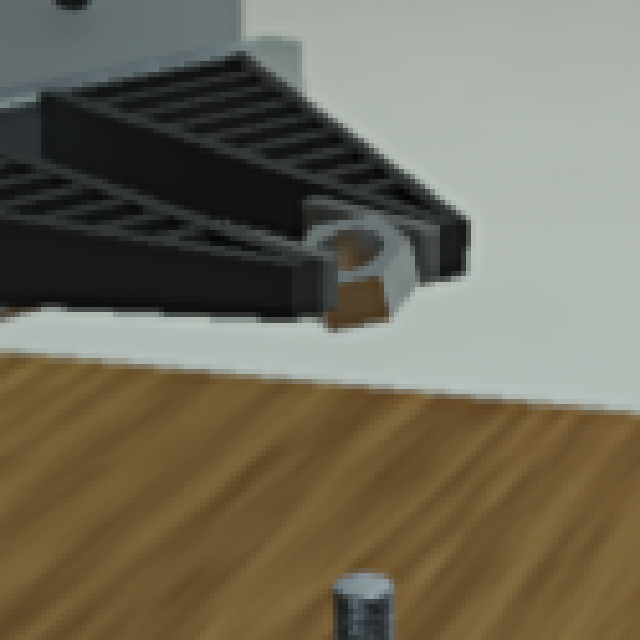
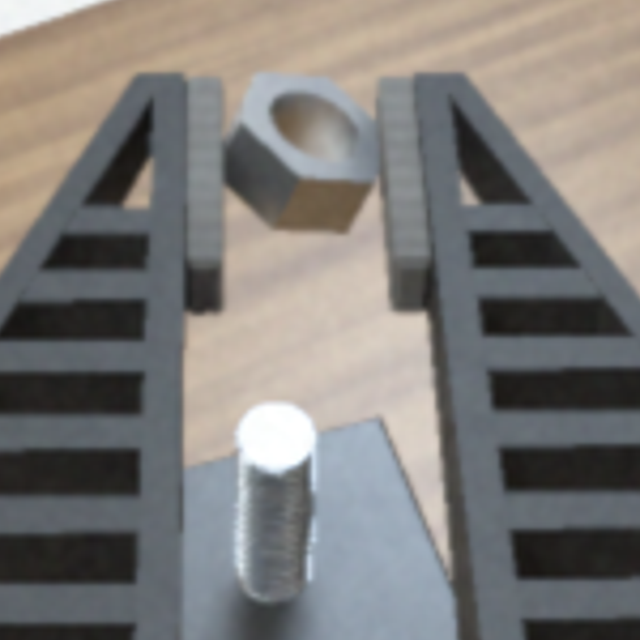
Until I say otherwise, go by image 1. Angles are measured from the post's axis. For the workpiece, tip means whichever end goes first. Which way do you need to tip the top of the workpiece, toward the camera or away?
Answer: away
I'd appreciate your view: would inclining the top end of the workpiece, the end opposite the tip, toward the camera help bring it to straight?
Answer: No
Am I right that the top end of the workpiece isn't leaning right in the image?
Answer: Yes
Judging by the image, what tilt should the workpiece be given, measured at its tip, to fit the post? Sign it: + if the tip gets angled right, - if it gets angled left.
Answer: -11°
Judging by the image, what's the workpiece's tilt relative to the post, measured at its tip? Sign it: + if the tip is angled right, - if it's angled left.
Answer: 11°
